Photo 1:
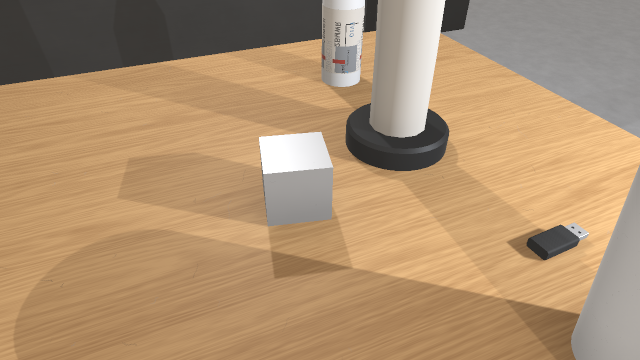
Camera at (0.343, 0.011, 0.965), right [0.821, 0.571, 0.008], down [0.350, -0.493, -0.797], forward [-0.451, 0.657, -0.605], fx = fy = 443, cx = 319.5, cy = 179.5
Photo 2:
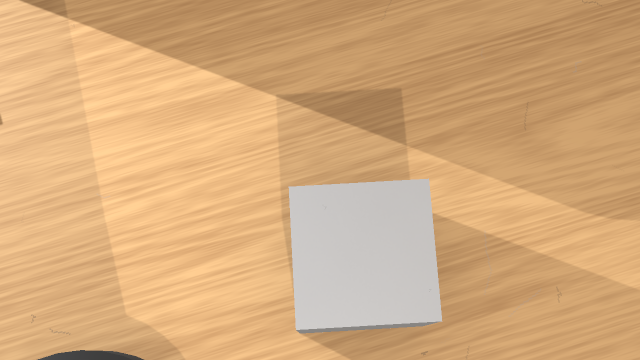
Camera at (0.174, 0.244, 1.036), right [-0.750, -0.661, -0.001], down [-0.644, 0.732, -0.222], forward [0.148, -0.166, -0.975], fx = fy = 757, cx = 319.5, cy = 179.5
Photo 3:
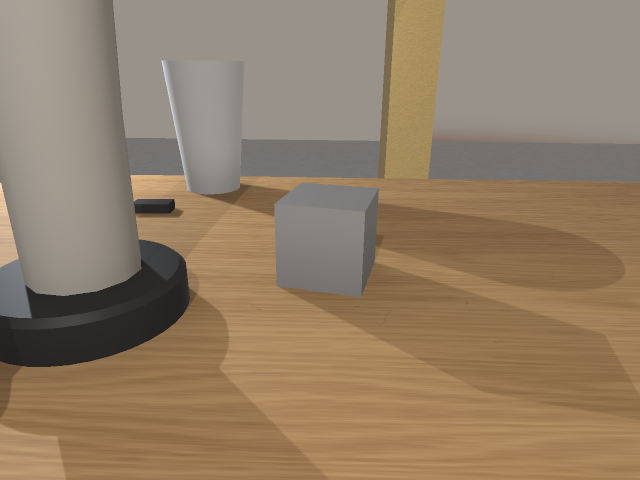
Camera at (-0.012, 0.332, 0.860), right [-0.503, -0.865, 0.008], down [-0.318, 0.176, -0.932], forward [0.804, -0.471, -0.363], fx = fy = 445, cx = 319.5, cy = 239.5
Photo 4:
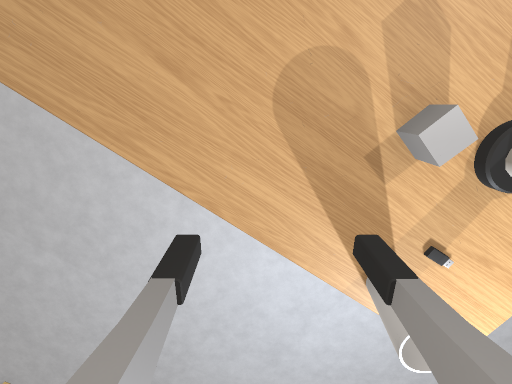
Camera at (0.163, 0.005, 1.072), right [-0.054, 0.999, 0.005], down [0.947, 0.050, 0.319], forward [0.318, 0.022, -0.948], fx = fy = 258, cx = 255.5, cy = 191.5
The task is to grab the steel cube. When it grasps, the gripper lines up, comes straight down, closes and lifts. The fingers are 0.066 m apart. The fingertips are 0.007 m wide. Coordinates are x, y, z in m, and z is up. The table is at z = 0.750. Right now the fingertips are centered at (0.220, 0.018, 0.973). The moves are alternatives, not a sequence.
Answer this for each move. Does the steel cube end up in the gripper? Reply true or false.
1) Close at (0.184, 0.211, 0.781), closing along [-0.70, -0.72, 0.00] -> true
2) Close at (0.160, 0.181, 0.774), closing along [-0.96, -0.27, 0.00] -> false
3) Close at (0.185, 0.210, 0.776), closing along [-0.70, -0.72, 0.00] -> true
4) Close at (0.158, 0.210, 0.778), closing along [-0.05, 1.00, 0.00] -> false
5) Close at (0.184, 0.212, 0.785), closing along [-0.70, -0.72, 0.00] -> true
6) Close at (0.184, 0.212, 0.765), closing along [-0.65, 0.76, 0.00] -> true
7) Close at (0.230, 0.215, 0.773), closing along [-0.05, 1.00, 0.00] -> false
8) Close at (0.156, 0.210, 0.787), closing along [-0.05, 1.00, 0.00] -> false
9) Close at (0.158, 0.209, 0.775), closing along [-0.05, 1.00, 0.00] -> false
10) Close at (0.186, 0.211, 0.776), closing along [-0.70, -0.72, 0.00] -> true
